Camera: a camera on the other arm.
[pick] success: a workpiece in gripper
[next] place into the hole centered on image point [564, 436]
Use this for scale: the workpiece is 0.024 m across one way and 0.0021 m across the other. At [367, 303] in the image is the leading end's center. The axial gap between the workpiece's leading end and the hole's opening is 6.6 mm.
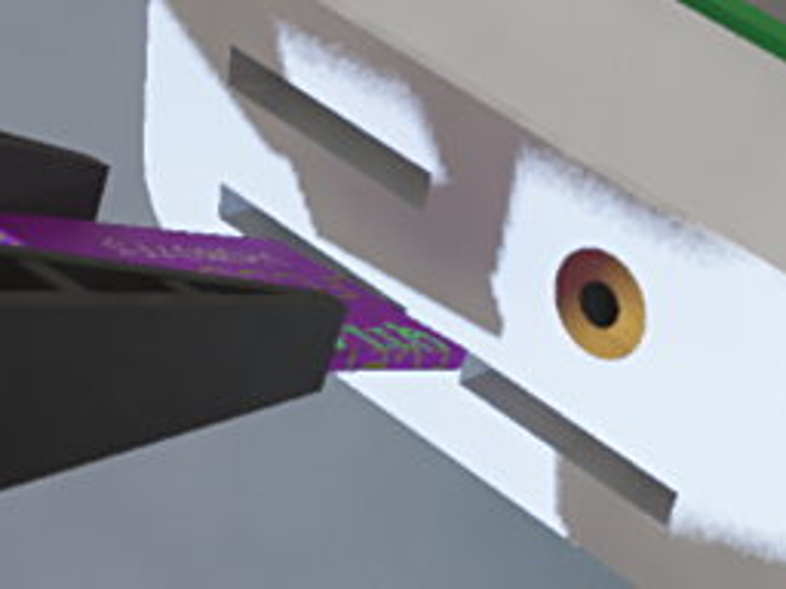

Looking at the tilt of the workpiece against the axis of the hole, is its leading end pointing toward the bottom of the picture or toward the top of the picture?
Down
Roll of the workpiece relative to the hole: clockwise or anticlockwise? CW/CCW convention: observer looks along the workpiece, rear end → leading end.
Anticlockwise
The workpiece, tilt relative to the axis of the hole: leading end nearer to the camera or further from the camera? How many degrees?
Further, 13°
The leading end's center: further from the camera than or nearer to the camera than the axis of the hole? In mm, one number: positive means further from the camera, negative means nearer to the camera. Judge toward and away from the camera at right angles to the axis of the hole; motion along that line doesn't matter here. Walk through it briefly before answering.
Leading end at [367, 303], hole at [564, 436]
Gap along the axis ≈ 6.6 mm
Pushed straight in, it lands at [418, 284]
Its miss has a component of 67.2 px further from the camera
Scale that way ≈ 7.3 px/mm
Offset = 67.2 / 7.3 = 9.2 mm
Answer: 9.2
